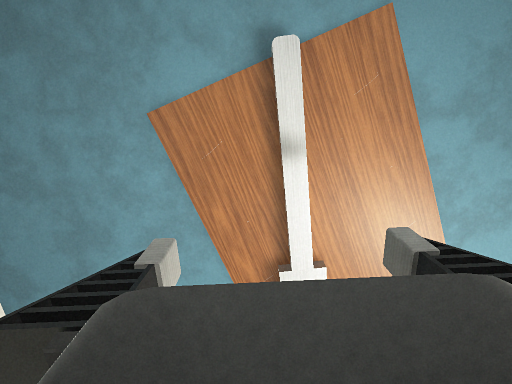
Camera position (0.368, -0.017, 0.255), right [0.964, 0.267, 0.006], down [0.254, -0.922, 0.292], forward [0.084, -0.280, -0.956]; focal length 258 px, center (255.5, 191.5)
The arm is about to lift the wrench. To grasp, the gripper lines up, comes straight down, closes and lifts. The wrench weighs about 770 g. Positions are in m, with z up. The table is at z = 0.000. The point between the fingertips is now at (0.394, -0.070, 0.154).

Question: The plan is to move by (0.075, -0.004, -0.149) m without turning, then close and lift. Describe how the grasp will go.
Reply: A finger hits the wrench on the way in.

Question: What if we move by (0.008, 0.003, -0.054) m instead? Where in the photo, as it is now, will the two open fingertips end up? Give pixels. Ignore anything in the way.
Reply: (215, 210) and (356, 203)

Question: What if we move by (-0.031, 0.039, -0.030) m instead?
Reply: (149, 143) and (329, 134)

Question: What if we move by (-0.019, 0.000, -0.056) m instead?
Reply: (174, 203) and (314, 196)

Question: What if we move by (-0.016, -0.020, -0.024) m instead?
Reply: (155, 258) and (320, 250)
